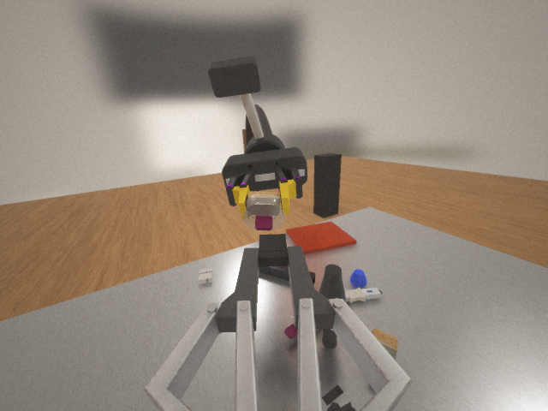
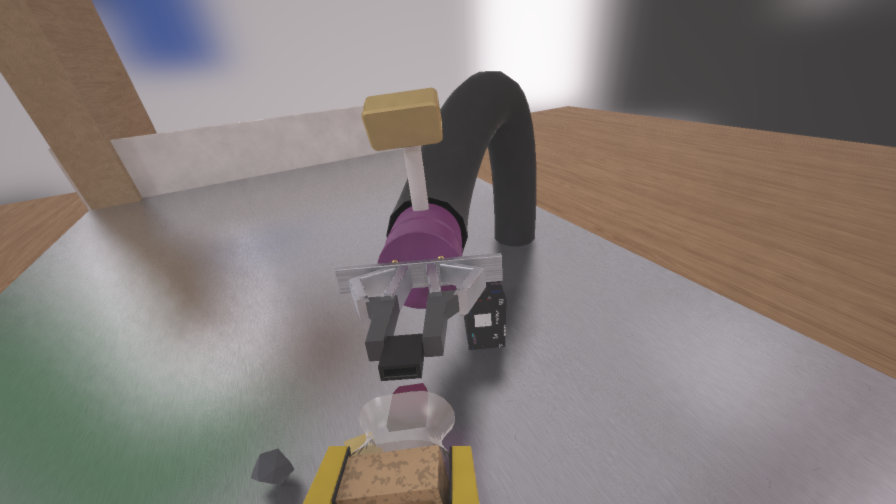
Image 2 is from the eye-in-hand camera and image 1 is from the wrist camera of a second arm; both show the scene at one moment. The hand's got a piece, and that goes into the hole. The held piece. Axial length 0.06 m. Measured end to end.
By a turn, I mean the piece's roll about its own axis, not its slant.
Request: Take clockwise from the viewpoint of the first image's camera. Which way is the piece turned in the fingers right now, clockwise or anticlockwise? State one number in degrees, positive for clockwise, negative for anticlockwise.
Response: 10
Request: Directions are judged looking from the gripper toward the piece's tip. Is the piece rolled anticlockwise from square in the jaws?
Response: yes
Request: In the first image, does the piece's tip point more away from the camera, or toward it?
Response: toward
